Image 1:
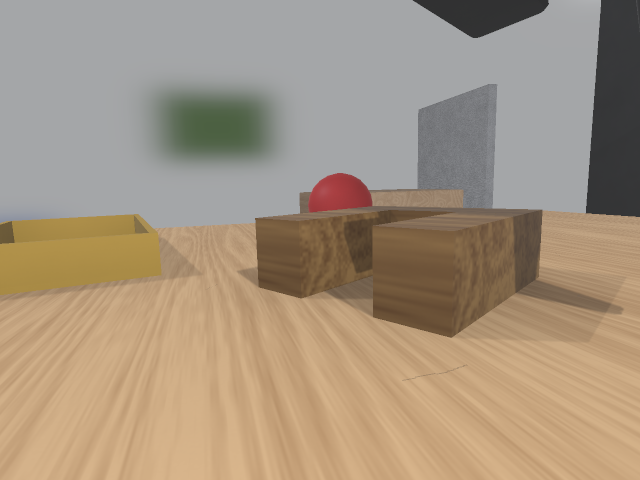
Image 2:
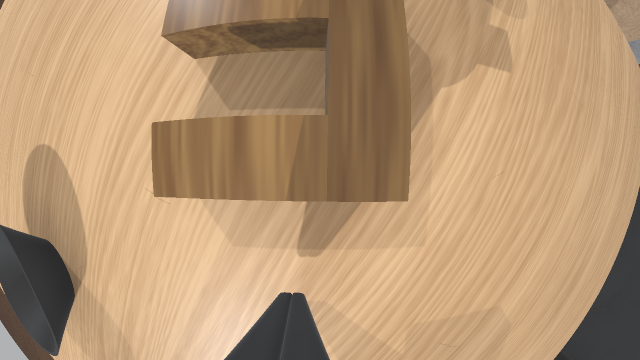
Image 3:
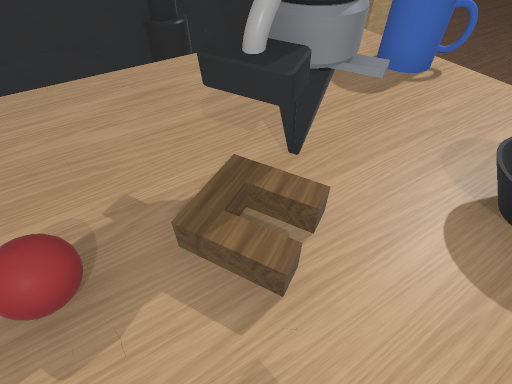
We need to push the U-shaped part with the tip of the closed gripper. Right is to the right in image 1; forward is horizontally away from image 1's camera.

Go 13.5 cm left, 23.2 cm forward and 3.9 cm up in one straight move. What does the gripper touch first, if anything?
The U-shaped part
